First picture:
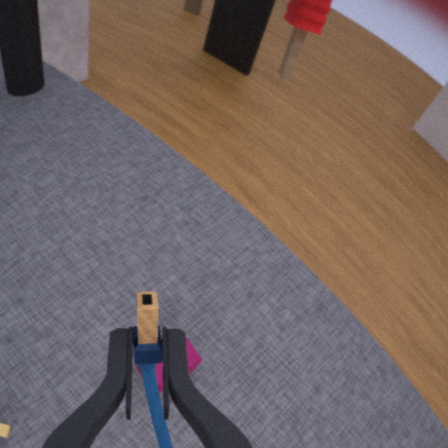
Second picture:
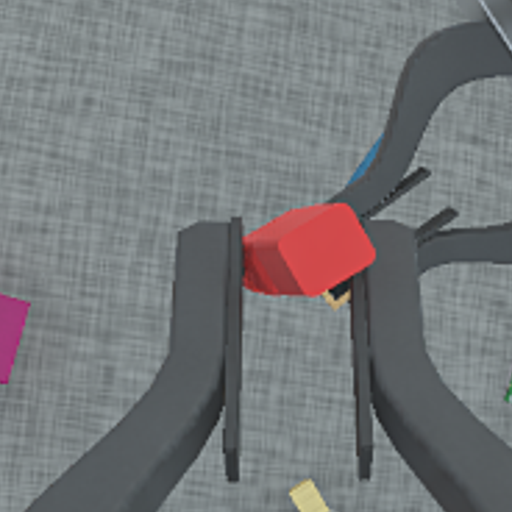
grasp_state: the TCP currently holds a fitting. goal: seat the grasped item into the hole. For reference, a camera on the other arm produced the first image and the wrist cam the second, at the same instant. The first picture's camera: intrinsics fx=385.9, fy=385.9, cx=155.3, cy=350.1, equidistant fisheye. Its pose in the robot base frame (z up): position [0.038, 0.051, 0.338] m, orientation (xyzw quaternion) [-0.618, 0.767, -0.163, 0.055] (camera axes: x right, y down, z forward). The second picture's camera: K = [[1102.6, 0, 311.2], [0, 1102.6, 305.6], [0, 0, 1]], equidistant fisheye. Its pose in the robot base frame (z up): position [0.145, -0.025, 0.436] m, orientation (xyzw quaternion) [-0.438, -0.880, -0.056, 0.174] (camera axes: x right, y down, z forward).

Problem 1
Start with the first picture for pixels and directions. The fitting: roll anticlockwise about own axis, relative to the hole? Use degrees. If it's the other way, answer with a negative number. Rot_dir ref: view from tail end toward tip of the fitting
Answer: -10
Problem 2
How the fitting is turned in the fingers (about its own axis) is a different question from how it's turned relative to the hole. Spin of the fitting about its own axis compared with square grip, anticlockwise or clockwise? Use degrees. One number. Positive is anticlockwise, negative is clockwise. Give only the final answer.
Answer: 30
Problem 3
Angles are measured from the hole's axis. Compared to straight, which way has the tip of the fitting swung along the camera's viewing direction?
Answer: Away from the camera
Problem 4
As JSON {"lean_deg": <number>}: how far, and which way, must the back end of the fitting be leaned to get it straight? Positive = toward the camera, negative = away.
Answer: {"lean_deg": -12}
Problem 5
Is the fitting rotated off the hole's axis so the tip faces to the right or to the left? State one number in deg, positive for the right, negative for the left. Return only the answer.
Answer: -8
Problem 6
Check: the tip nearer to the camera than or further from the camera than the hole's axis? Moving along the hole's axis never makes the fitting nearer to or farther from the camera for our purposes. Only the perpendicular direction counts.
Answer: Further
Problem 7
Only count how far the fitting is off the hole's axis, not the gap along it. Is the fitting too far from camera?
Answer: Yes
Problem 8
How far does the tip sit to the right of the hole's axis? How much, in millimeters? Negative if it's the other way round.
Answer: 28
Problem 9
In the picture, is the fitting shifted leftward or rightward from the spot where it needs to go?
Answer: It's shifted rightward.
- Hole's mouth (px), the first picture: (147, 299)
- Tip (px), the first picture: (283, 78)
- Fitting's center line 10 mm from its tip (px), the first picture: (296, 39)
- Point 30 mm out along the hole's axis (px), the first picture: (147, 205)
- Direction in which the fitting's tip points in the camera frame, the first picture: [-0.13, 0.48, 0.87]
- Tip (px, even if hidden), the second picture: (257, 250)
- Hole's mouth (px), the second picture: (340, 288)
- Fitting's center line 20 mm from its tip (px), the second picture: (288, 250)
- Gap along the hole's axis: 63 mm
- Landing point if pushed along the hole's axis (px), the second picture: (240, 176)
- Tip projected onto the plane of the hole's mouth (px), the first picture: (244, 293)
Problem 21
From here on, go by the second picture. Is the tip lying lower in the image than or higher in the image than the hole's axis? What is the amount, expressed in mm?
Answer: 22 mm higher
